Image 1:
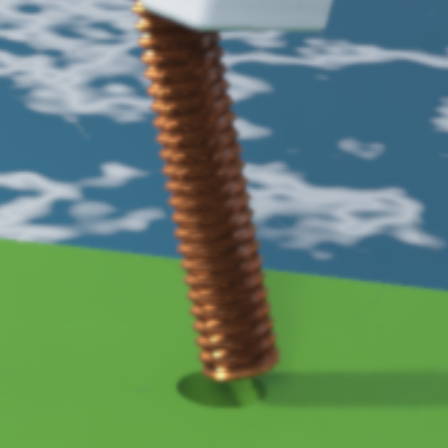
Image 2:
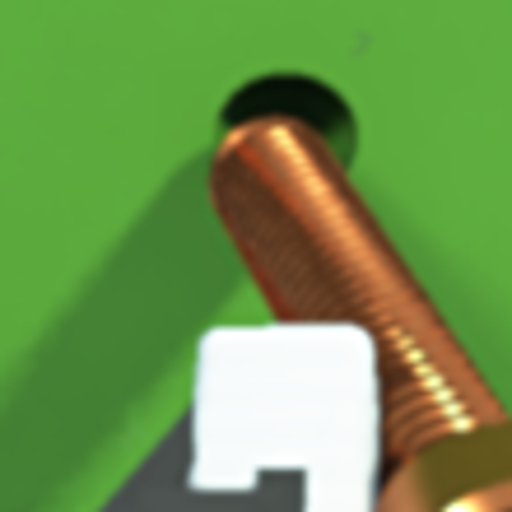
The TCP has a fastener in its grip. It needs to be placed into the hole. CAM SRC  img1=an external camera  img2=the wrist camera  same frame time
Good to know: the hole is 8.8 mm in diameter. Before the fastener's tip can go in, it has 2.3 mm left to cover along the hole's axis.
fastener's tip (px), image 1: (241, 366)
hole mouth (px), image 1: (221, 388)
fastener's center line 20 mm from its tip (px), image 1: (204, 171)
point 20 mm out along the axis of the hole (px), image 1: (234, 196)
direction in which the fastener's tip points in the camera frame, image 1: [0.21, 0.94, 0.27]
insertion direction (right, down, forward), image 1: [-0.01, 0.93, 0.37]
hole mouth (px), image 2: (286, 137)
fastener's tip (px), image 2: (270, 176)
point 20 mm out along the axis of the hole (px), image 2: (288, 303)
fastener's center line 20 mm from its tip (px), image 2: (349, 307)
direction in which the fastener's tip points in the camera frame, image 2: [-0.27, -0.47, 0.84]
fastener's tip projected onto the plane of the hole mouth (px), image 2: (270, 159)
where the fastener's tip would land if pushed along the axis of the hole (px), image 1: (239, 388)

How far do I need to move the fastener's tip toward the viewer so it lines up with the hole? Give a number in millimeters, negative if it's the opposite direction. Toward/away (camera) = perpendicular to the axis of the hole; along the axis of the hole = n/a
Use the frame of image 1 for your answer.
0.4

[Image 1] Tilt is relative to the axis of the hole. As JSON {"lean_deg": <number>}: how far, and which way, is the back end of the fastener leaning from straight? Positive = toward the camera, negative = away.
{"lean_deg": -4}
